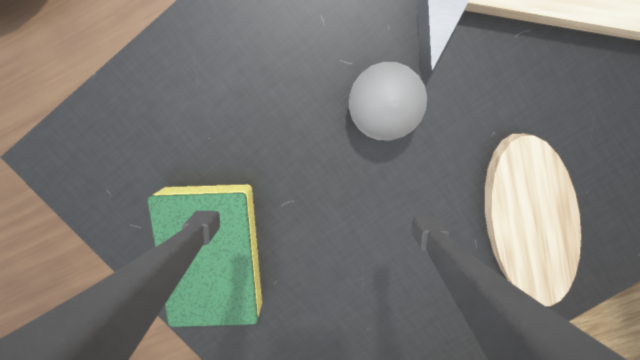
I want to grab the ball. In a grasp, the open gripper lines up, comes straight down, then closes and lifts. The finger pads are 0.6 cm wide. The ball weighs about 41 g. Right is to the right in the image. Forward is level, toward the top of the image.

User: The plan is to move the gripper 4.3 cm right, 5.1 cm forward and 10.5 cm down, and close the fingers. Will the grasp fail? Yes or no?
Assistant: No

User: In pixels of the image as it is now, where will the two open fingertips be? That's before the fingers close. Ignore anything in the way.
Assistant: (317, 97) and (439, 101)

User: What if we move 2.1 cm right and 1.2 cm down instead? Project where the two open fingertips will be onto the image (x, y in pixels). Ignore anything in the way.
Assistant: (270, 211) and (449, 216)

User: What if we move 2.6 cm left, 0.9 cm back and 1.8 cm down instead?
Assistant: (180, 224) and (350, 229)

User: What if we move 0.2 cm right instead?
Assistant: (224, 220) and (415, 225)
